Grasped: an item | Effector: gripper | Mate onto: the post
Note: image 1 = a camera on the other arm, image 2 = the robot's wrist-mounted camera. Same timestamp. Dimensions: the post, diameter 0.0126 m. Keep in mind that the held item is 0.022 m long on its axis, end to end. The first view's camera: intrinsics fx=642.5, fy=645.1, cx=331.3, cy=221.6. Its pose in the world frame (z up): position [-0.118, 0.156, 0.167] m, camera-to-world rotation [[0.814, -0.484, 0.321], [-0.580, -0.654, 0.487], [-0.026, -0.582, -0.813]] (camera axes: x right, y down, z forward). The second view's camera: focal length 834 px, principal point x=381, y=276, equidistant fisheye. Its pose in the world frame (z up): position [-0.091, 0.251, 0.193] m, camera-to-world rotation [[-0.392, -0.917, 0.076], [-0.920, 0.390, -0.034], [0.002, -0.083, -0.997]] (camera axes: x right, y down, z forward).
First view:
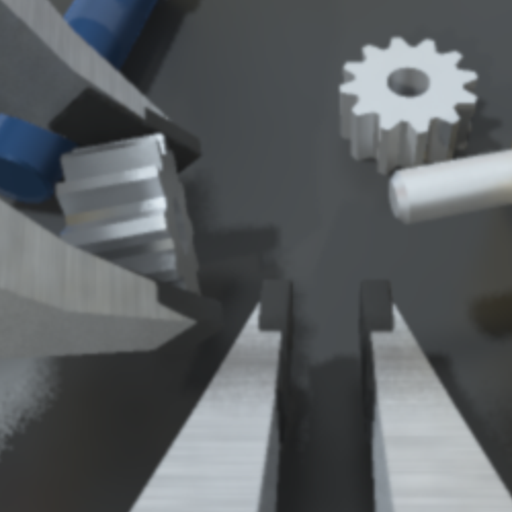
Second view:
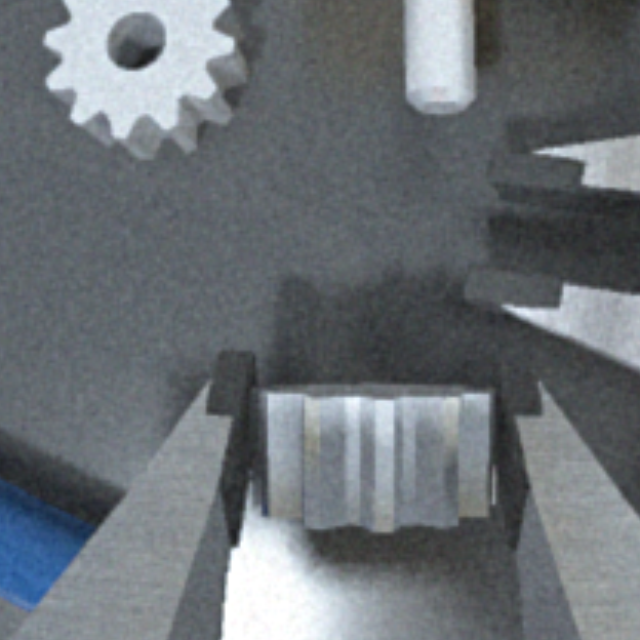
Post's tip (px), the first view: x=393, y=199
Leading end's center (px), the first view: x=180, y=224
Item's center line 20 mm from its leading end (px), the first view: x=98, y=240
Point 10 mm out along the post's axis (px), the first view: x=351, y=207
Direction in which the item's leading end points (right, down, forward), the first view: [0.98, -0.19, 0.09]
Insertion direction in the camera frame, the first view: [0.98, -0.19, 0.10]
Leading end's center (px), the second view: x=374, y=390
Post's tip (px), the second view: x=440, y=107
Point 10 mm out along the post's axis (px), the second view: x=441, y=161
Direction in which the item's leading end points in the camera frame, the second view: [0.00, -1.00, 0.07]
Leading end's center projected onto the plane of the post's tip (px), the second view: x=375, y=121
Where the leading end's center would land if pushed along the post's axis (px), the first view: x=379, y=187

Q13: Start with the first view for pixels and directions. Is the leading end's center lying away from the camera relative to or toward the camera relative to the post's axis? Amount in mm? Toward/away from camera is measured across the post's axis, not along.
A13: Away, 14.9 mm

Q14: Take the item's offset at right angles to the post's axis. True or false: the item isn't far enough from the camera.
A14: False
